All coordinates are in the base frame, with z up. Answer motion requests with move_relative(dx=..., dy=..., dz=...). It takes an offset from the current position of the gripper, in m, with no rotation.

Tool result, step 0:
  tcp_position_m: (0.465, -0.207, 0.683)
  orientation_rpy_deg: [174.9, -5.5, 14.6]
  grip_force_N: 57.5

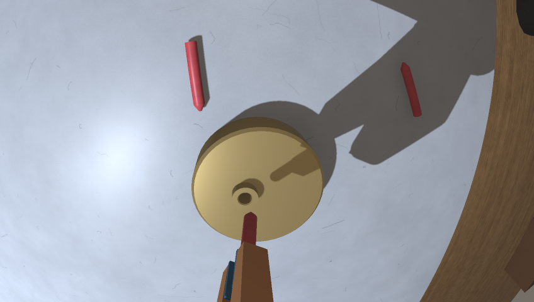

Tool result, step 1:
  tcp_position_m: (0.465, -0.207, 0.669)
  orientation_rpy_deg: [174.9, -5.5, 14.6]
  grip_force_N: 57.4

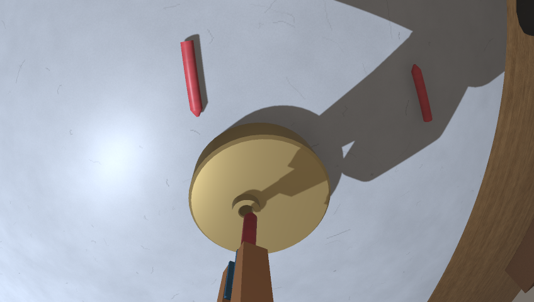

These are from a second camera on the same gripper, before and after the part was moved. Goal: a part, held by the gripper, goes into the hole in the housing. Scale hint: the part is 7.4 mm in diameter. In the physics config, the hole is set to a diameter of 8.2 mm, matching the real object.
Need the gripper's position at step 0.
(0.465, -0.207, 0.683)
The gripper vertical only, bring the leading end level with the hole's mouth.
move_relative(dx=0.000, dy=0.000, dz=-0.002)
